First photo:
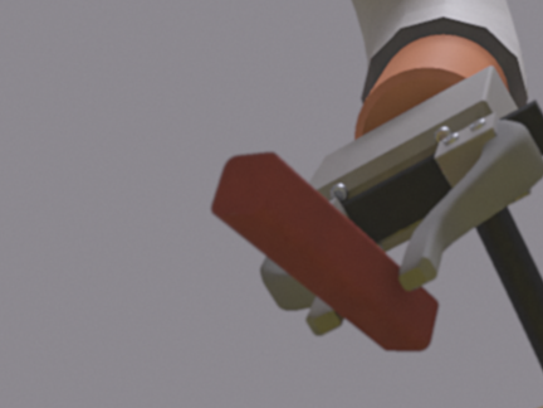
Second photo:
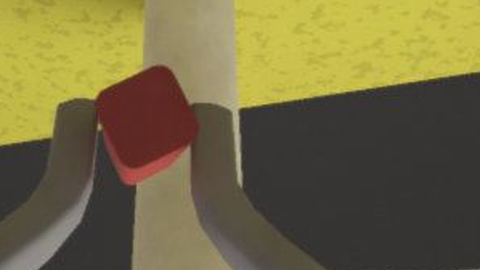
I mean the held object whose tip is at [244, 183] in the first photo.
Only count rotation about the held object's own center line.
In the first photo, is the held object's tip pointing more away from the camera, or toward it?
Toward
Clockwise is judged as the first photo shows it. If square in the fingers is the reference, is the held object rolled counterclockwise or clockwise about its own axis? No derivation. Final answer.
Clockwise
